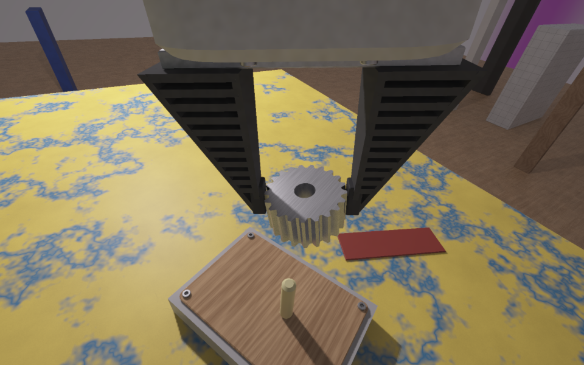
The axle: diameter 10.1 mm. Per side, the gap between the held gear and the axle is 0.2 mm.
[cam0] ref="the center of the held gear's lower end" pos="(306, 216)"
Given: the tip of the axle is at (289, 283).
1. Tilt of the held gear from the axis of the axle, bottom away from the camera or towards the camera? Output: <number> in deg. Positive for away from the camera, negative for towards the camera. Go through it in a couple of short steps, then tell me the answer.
If it were straight, the held gear would be seen about 45° from end-on
It's seen about 41° from end-on
Its back end leans 45 - 41 = 4° towards the camera, so its bottom points away from the camera
Answer: 4

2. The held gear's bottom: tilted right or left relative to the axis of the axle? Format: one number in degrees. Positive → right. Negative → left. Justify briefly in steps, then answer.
Bottom at (306, 216)
10 mm back along its center line: (305, 202)
If it were straight, that would be at (308, 202)
The difference has a component of 2.9 px left
At about 1.99 px/mm, that's 2.9 / 1.99 = 1.5 mm
Its back end leans asin(1.5 / 10) = 9° that way, so its bottom points right
Answer: 9

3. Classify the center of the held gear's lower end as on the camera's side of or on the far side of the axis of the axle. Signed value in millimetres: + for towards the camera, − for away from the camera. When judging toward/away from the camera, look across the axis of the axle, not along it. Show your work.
Bottom at (306, 216), axle at (289, 283)
Gap along the axis ≈ 63.6 mm
Pushed straight on, it lands at (297, 281)
Its miss has a component of 2.8 px away from the camera
Scale that way ≈ 1.35 px/mm
Offset = 2.8 / 1.35 = 2.1 mm
Answer: -2.1
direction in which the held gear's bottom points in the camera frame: [0.09, 0.74, 0.66]
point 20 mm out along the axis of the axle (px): (290, 266)
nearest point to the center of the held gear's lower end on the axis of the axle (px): (295, 217)
